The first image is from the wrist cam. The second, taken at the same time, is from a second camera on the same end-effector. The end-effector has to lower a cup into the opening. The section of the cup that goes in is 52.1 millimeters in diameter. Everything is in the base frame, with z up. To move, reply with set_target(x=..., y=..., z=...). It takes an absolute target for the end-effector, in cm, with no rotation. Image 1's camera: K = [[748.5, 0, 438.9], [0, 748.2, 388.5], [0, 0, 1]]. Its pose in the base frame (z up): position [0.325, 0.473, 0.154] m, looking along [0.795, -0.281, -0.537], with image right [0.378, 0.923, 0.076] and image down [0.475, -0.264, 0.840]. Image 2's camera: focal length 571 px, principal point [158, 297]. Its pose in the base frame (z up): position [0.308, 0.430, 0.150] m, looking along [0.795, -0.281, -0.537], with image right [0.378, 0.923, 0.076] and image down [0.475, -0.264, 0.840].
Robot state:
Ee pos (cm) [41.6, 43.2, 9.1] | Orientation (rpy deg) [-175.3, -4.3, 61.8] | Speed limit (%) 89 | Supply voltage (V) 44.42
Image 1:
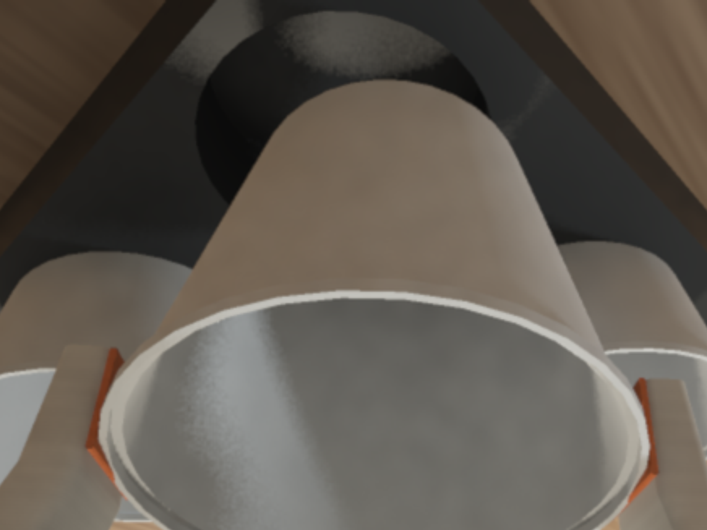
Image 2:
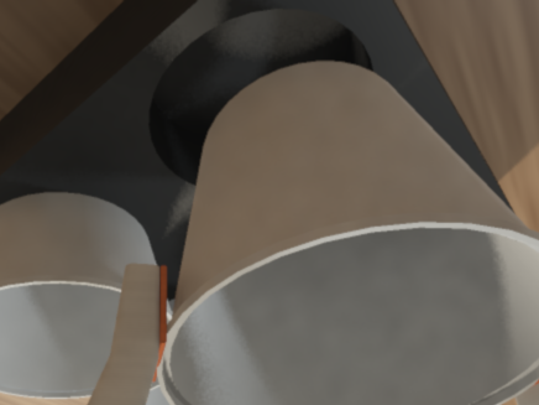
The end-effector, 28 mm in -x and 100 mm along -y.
set_target(x=38.8, y=33.2, z=9.1)
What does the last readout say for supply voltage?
44.42 V
